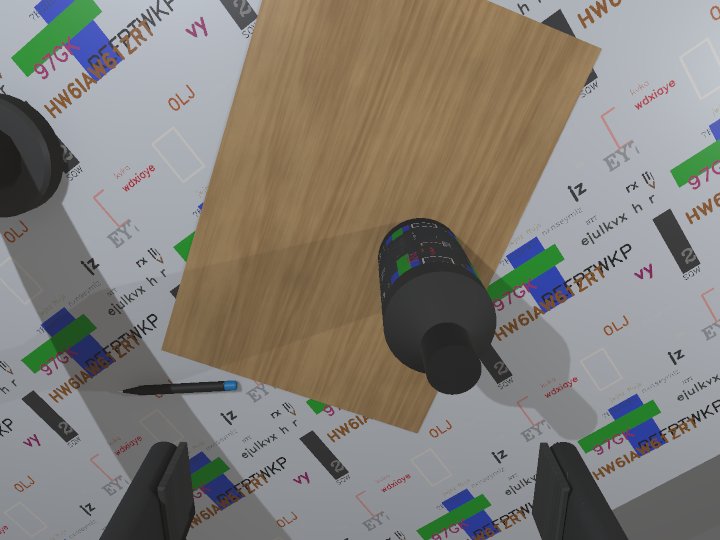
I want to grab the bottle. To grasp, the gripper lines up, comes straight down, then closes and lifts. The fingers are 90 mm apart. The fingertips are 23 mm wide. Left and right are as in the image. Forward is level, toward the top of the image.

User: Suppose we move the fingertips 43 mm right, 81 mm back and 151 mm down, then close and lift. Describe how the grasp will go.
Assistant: The fingers miss it, and close on air.

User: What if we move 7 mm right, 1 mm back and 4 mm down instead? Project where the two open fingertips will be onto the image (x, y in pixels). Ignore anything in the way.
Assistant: (221, 470) and (555, 470)

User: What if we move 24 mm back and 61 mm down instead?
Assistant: (243, 420) and (482, 421)
